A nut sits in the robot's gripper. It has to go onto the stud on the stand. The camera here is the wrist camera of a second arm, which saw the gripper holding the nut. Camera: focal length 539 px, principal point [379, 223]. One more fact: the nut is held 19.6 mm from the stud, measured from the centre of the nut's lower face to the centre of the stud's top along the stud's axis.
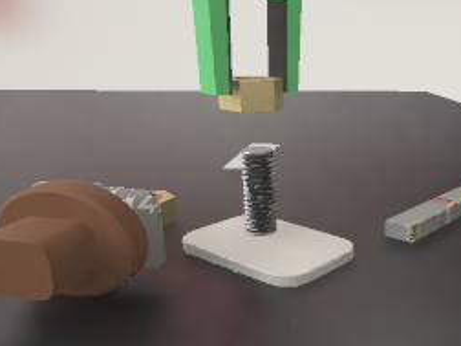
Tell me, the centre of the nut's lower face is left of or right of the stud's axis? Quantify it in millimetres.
left, 1.7 mm
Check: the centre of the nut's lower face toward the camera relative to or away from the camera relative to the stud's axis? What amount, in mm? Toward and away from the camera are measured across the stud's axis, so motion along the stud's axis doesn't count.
Unclear from this view: probably between 17.0 mm toward and 1.0 mm away. A closer look or another angle would help.
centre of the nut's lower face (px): [252, 108]
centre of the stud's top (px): [257, 149]
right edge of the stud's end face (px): [273, 149]
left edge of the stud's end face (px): [242, 149]
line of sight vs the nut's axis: 82 degrees
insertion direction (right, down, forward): [-0.03, 0.94, 0.34]
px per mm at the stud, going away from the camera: 0.4
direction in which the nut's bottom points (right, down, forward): [-0.03, 0.94, 0.34]
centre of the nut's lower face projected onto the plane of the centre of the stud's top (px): [254, 150]
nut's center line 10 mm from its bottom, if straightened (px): [251, 86]
